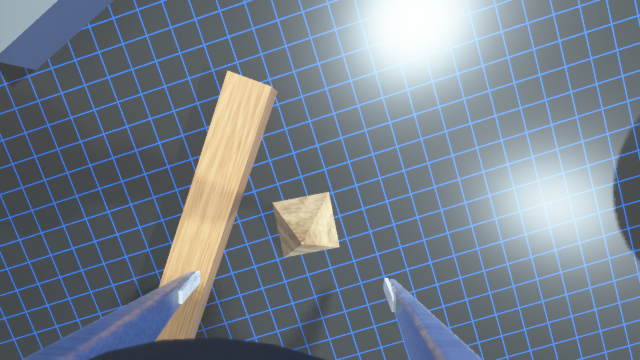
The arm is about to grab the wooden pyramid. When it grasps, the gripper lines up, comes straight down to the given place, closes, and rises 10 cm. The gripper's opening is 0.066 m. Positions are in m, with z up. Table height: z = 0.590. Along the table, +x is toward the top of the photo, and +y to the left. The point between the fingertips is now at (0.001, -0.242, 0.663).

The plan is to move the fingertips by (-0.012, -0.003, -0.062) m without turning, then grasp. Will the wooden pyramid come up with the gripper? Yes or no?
No
